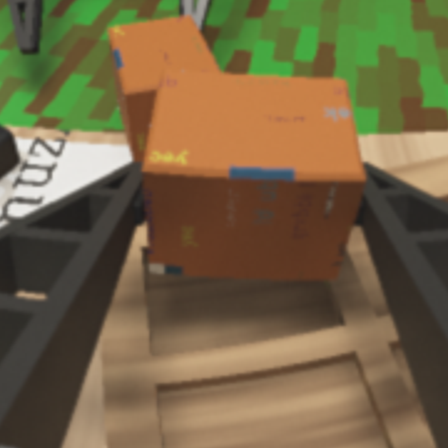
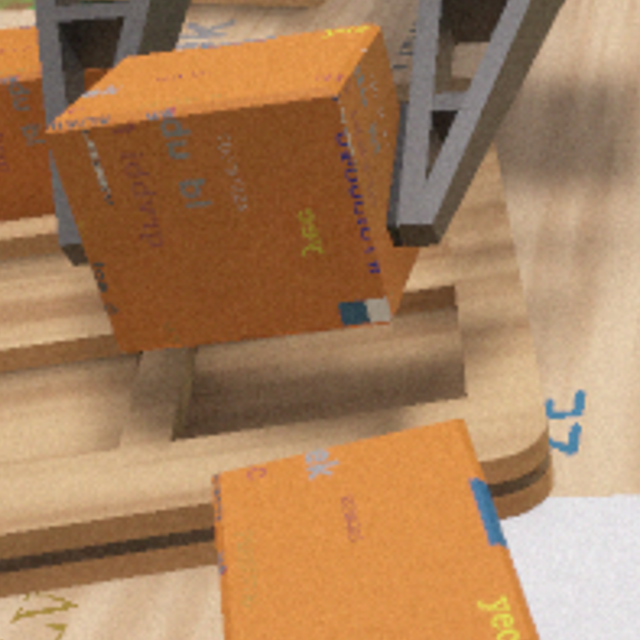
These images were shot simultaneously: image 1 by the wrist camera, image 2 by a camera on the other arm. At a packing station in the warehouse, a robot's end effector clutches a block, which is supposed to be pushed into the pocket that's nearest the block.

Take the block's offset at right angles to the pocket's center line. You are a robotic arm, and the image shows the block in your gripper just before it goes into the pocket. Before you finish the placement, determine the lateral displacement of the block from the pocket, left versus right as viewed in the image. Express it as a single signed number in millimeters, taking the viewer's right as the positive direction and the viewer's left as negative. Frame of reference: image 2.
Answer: -3.5 mm
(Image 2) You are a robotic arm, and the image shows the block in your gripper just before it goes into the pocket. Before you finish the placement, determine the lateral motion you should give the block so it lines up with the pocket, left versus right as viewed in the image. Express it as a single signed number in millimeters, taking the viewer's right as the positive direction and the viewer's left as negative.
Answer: +3.5 mm
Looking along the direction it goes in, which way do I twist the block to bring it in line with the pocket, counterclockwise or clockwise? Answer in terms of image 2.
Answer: Twist it 11.0° counterclockwise.
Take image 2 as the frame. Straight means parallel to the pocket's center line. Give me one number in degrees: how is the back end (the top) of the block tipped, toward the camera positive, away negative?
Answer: -5.5°
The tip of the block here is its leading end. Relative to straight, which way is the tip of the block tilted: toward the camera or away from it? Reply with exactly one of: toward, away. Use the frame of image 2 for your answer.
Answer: toward
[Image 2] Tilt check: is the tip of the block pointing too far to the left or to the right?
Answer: right
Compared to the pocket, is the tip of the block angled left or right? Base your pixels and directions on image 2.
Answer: Right.
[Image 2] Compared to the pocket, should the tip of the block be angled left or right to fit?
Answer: Left.
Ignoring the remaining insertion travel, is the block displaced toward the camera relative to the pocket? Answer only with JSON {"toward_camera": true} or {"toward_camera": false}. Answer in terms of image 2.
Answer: {"toward_camera": true}
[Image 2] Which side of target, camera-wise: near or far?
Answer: Near.
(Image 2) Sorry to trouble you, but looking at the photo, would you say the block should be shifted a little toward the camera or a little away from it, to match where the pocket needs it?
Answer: away
